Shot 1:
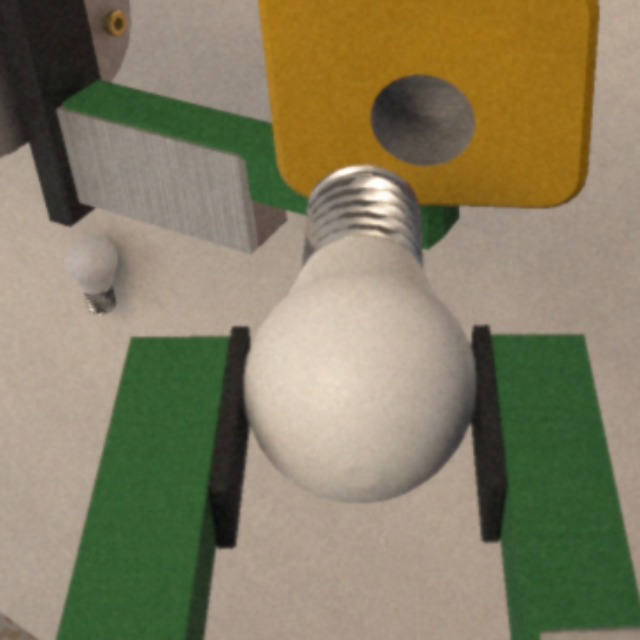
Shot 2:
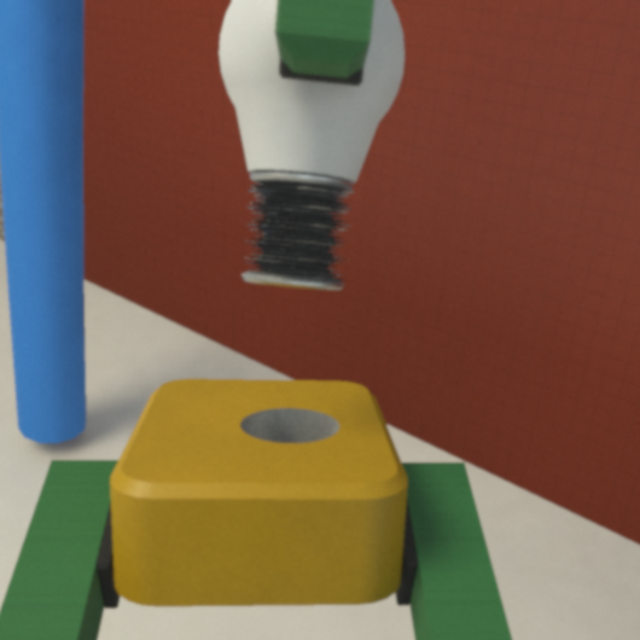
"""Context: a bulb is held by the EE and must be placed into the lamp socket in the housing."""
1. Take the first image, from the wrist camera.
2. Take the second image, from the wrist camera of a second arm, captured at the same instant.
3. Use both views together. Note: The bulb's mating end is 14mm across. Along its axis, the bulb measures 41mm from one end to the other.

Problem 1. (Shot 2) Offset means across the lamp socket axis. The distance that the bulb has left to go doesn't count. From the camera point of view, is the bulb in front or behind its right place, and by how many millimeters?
In front, 5.1 mm
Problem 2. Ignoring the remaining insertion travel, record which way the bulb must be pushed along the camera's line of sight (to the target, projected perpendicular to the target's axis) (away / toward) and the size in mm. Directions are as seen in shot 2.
Away, 5.1 mm
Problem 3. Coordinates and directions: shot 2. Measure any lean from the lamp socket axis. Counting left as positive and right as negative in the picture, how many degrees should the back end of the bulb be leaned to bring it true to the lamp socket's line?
3.3°
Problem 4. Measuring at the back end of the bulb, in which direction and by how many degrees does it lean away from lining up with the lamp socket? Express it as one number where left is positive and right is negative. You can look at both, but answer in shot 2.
-3.3°
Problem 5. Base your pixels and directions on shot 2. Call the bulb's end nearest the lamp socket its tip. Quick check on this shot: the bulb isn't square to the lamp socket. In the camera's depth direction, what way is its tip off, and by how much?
Toward the camera, 7.5°
